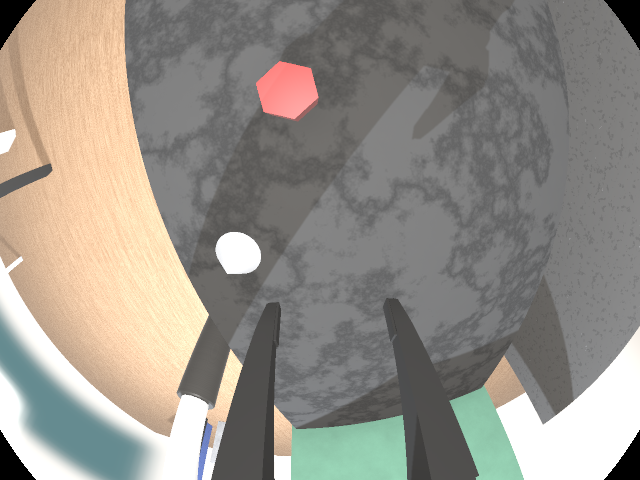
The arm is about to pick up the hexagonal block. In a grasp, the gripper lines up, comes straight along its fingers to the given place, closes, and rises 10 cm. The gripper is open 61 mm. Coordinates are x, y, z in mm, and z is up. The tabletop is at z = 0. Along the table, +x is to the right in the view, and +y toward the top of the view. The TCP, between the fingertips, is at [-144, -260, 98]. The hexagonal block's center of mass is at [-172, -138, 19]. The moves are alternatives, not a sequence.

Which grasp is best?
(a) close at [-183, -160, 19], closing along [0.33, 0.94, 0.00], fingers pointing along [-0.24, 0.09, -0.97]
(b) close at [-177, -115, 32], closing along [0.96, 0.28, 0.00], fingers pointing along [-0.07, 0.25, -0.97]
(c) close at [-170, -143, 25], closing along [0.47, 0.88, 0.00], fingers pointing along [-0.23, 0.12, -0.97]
(c)

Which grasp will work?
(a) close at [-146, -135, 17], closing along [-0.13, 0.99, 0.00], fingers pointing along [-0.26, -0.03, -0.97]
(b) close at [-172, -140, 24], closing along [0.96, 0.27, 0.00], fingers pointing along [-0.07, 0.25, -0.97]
(b)

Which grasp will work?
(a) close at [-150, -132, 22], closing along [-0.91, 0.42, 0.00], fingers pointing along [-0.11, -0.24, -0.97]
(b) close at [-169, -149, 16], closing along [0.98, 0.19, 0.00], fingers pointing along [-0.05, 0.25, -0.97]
(b)

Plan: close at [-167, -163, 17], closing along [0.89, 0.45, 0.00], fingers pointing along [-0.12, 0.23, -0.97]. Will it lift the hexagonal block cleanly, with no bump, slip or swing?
No

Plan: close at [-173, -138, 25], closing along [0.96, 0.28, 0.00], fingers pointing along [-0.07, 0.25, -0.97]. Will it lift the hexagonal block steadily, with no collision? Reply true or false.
true

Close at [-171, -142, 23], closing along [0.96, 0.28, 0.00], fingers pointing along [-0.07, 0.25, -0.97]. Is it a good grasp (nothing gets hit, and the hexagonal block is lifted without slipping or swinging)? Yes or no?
Yes
